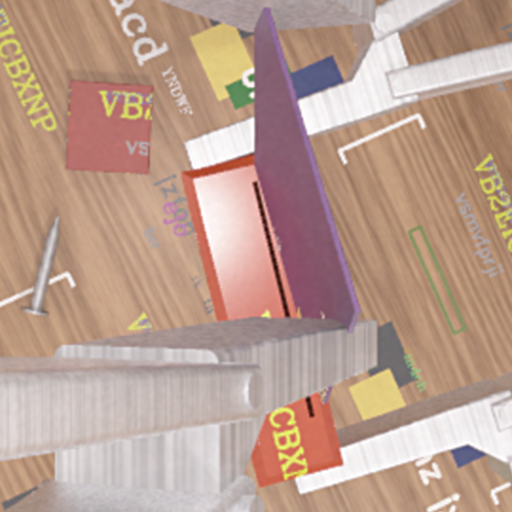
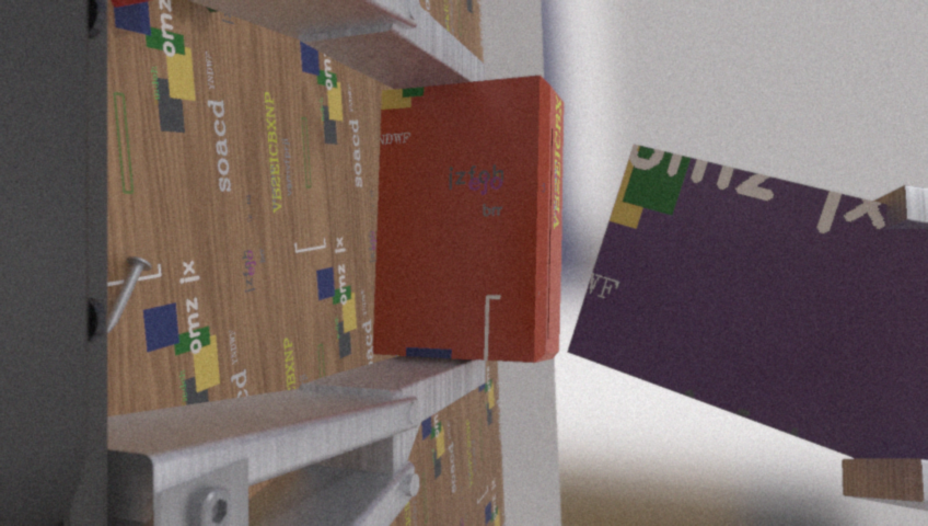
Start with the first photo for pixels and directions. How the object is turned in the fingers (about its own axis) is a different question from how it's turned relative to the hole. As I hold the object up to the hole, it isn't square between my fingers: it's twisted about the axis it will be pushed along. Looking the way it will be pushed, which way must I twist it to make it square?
Clockwise
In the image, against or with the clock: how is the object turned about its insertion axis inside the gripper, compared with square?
against the clock
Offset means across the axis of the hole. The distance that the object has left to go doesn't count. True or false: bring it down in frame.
True
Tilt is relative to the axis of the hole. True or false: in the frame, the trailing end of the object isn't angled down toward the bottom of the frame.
True
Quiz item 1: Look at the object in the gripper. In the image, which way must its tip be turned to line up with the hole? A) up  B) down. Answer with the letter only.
A
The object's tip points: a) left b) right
b
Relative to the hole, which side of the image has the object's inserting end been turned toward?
Right
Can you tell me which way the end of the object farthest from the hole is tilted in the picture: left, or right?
Left
